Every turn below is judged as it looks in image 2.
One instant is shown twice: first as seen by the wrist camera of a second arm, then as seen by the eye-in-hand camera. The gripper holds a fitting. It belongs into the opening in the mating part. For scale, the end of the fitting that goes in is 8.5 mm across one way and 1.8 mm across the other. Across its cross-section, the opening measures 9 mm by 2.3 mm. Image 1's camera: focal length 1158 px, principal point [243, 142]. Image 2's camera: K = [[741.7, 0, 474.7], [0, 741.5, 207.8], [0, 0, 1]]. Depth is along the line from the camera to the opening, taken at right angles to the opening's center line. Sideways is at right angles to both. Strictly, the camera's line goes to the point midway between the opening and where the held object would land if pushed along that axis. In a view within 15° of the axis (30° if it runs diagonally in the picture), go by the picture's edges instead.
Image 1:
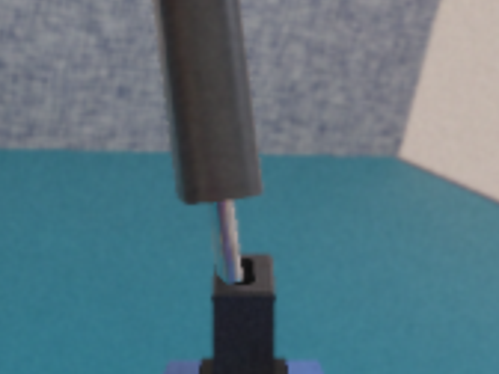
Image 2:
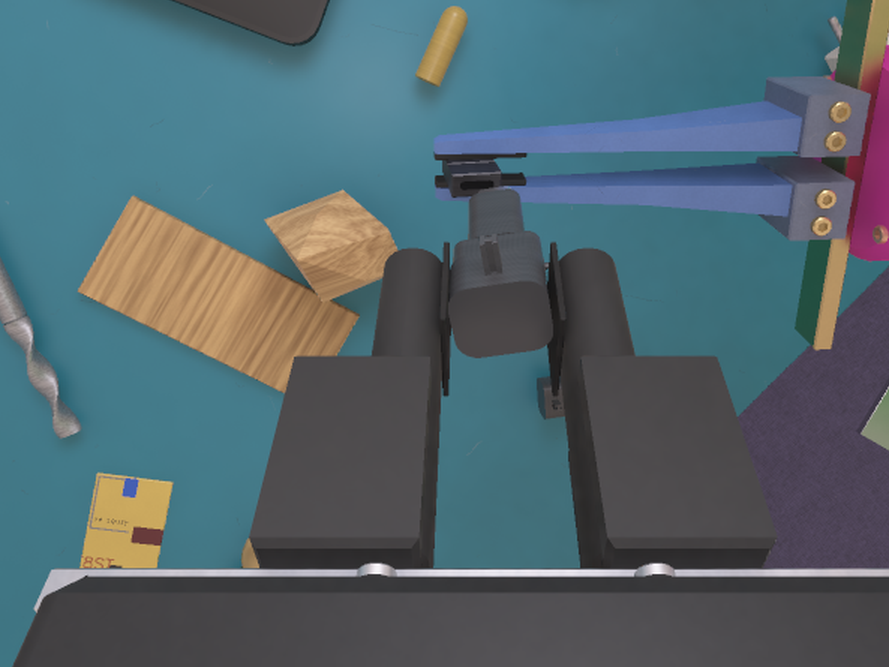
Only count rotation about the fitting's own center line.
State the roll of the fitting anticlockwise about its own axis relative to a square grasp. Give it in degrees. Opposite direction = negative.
+10
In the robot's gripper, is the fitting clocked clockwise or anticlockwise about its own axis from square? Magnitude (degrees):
10° anticlockwise
